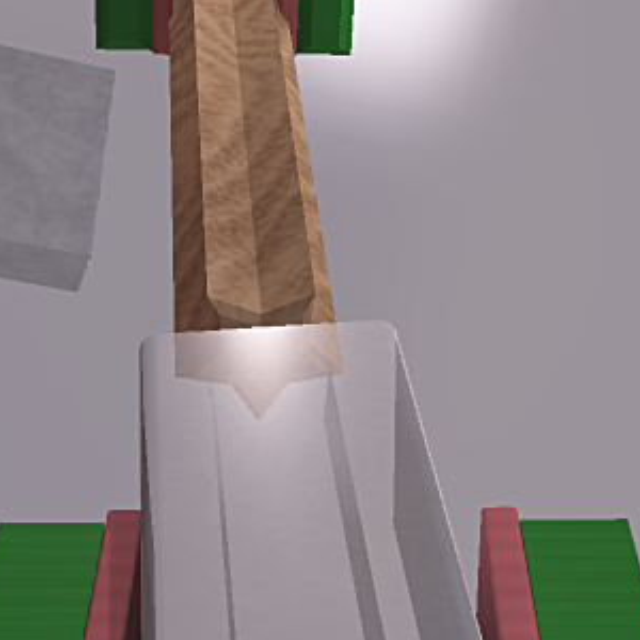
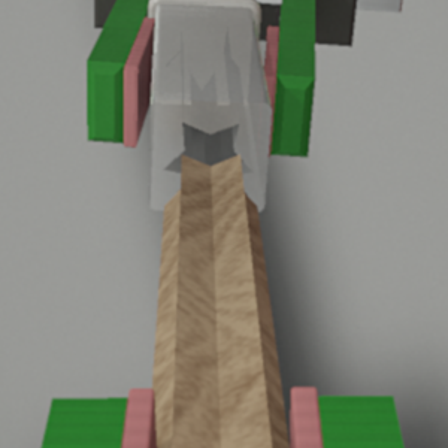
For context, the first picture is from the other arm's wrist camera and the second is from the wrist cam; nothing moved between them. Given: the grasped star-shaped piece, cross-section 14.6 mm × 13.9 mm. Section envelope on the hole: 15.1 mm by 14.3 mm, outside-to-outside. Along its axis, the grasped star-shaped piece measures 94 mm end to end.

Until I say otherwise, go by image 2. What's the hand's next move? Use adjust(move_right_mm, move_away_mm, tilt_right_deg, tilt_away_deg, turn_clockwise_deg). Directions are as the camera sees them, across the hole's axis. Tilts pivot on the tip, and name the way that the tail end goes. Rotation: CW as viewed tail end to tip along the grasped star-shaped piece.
adjust(0.0, 0.0, 1, 6, 2)
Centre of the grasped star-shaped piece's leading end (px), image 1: (260, 359)
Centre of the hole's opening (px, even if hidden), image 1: (271, 437)
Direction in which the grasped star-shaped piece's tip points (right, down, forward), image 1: [0.09, 0.55, -0.83]
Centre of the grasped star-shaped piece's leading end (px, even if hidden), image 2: (210, 189)
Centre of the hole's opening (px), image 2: (209, 157)
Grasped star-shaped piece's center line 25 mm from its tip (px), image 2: (213, 260)
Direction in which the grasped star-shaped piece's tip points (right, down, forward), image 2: [-0.04, -0.36, 0.93]
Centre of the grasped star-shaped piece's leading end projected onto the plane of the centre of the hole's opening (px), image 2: (209, 157)
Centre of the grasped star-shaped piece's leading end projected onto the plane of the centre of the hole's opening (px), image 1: (271, 437)
